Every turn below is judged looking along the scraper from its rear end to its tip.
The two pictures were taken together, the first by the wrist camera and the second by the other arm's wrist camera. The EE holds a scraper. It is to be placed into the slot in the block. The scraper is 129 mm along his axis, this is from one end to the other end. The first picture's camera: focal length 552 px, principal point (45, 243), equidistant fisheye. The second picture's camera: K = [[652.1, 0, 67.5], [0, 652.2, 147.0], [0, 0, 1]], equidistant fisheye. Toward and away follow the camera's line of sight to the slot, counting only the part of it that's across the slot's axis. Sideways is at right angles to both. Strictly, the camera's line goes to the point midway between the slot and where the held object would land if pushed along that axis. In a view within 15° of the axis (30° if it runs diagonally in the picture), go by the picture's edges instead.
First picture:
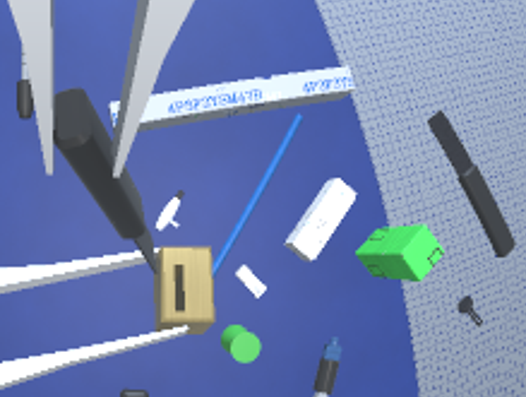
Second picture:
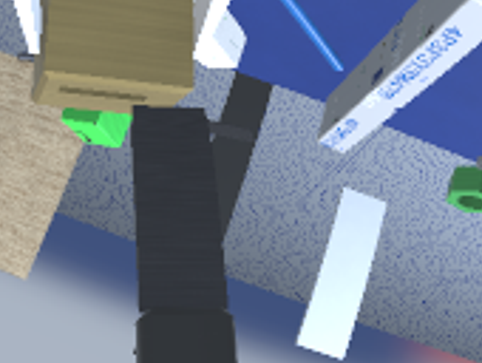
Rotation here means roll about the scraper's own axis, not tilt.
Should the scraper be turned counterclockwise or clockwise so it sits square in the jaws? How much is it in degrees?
7 degrees clockwise
